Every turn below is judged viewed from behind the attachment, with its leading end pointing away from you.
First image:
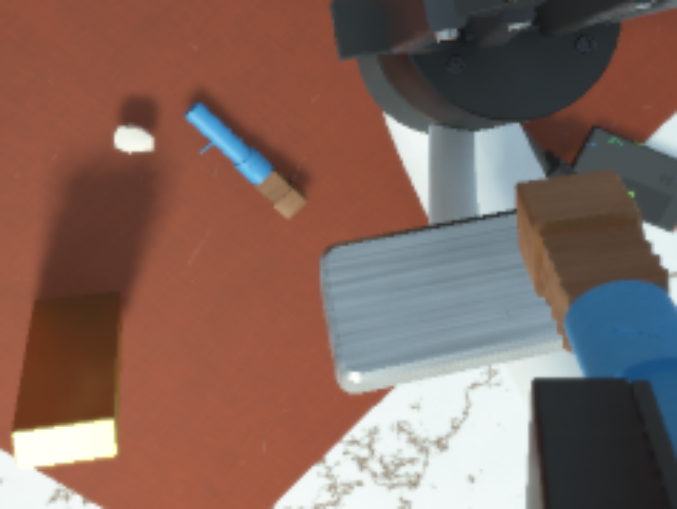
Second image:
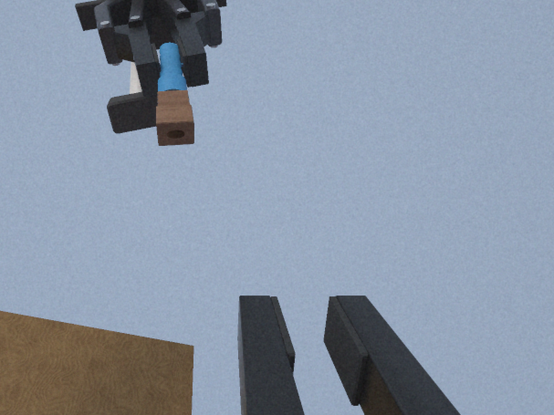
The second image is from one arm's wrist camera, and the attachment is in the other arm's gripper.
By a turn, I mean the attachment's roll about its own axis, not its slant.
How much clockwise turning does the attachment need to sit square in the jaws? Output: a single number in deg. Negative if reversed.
5.7
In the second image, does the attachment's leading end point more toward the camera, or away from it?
Toward
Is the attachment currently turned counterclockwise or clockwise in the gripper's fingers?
Counterclockwise
